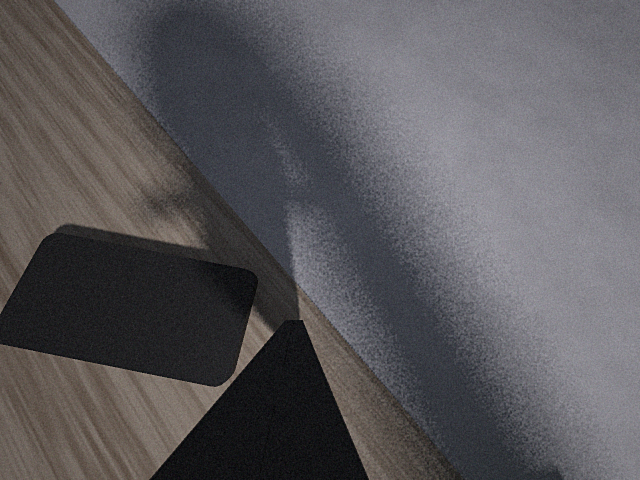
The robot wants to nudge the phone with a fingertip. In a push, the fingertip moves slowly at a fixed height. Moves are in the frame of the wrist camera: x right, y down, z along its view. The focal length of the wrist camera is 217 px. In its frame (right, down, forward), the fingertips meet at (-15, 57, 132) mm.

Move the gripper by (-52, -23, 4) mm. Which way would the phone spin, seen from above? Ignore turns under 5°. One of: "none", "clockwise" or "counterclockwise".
counterclockwise

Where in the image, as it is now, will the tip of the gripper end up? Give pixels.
(211, 293)

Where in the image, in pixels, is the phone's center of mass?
(135, 303)

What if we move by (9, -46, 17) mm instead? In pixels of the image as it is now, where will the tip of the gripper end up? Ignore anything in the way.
(310, 255)

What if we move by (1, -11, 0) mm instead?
(296, 315)
